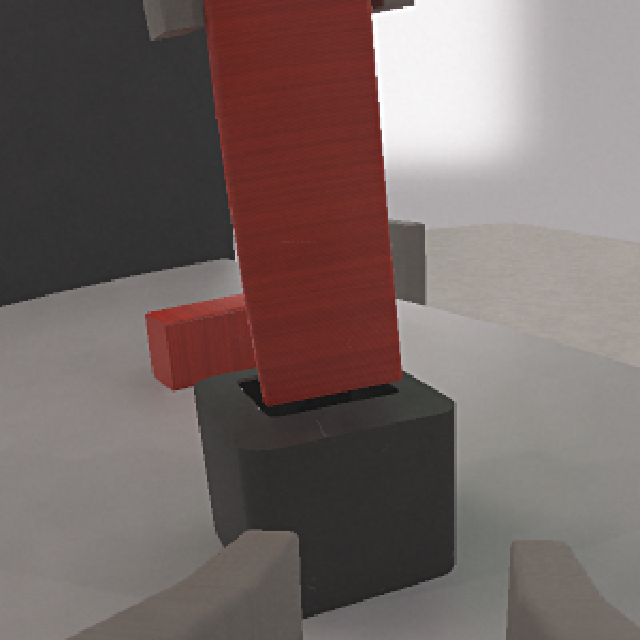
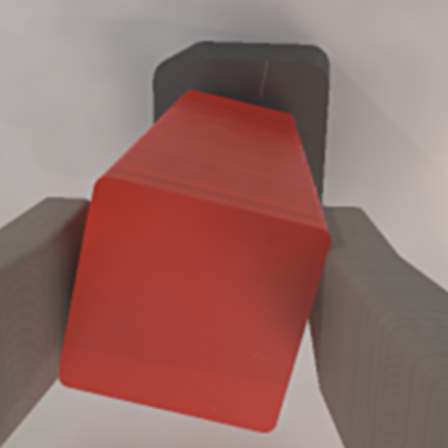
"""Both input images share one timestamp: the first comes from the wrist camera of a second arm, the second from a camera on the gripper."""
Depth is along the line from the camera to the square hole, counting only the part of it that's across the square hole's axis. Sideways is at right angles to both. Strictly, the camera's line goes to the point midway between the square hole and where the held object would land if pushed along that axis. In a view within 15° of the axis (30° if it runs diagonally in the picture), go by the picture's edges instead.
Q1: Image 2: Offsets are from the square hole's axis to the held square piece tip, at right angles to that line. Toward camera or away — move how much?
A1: 7.2 mm away from the camera.

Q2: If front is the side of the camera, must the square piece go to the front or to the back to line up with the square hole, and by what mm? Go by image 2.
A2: To the back, 7.2 mm.

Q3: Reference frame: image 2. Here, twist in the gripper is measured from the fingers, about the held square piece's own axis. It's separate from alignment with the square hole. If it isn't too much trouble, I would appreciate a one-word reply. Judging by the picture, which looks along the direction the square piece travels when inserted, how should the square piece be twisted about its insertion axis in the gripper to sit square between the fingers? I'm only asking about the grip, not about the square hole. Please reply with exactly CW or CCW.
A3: CCW

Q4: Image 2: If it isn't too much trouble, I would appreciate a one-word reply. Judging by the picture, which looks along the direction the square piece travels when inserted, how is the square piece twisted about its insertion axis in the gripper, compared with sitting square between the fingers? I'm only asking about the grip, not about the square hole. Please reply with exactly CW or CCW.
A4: CW

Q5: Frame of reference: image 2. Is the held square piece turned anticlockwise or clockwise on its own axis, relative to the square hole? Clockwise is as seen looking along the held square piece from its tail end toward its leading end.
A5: clockwise

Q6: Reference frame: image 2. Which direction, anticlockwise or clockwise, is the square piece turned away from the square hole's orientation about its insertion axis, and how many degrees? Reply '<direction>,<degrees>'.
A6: clockwise,12

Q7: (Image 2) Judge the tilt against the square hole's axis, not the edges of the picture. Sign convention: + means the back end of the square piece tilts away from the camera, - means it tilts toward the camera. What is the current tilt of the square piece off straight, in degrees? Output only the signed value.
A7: -6

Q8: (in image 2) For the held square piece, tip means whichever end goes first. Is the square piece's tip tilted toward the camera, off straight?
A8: No.

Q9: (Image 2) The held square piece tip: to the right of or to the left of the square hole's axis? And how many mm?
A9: 4.1 mm left
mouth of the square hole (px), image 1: (313, 385)
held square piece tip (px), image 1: (324, 366)
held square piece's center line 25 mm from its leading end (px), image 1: (312, 278)
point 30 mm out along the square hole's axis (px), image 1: (306, 280)
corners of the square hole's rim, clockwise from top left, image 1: (236, 380), (347, 359), (398, 391), (271, 417)
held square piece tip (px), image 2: (228, 154)
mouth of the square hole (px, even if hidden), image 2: (233, 171)
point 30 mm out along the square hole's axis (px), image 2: (218, 202)
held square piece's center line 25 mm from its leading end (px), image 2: (223, 172)
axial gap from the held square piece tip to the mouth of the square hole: 7.5 mm
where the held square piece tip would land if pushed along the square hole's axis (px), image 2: (231, 148)
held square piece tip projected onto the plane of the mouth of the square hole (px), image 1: (326, 393)
